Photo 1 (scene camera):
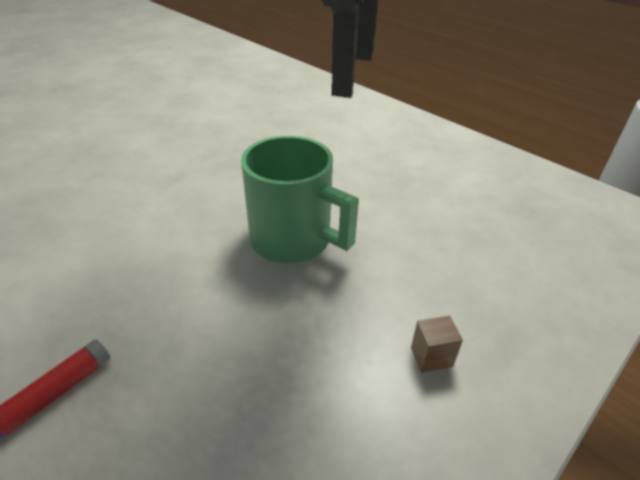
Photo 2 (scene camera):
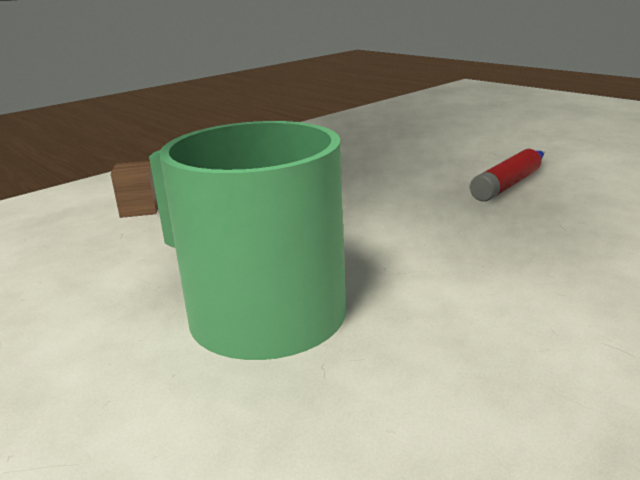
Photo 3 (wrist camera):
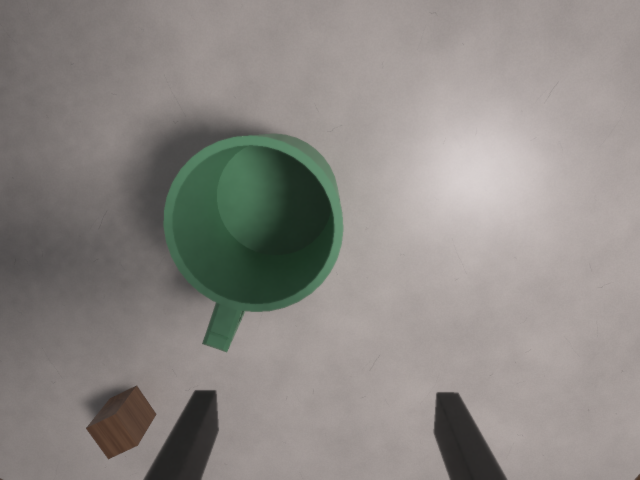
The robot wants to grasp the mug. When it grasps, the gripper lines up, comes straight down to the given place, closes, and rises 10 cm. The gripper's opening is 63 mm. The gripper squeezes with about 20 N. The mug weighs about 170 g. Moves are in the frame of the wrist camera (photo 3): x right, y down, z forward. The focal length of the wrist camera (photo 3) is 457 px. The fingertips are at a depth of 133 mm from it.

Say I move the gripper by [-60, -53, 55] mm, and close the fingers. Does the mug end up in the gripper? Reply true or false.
true

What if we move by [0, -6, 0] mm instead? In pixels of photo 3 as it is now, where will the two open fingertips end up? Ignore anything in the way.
[217, 390] and [434, 392]

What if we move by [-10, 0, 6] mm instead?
[190, 403] and [397, 405]

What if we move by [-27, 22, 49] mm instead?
[178, 419] and [336, 420]
